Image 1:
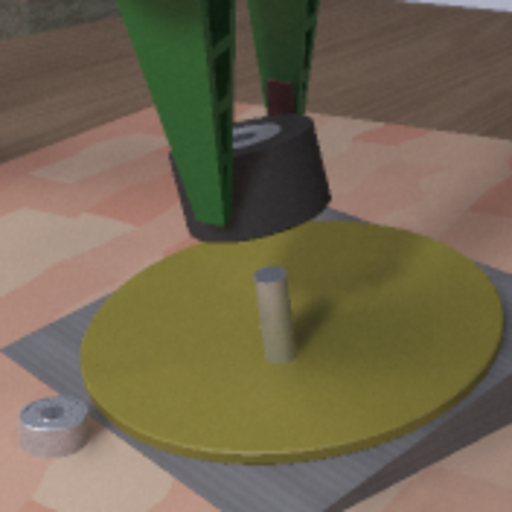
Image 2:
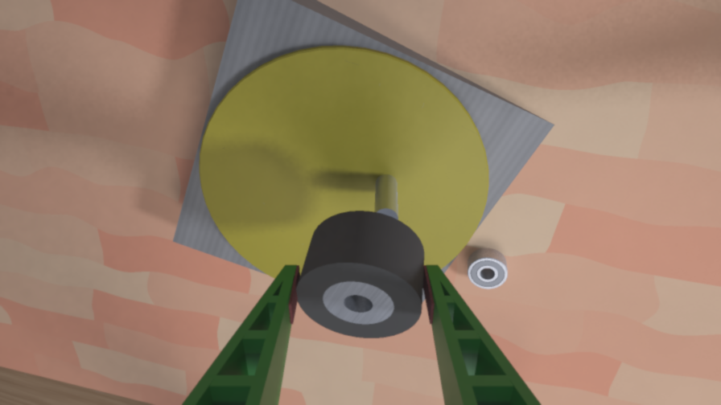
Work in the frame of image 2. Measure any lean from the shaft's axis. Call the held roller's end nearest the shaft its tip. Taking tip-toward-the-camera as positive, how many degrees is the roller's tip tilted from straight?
9.5 degrees
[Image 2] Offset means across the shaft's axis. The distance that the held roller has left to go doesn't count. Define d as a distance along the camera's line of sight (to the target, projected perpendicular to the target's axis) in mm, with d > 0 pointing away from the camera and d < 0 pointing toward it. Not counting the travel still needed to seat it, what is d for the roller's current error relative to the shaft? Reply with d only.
4
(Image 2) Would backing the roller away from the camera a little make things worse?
Yes
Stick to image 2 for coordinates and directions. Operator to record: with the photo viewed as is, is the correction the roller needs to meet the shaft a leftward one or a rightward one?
Rightward
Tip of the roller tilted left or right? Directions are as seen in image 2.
Right
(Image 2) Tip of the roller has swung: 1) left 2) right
2
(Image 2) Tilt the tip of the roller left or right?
Left
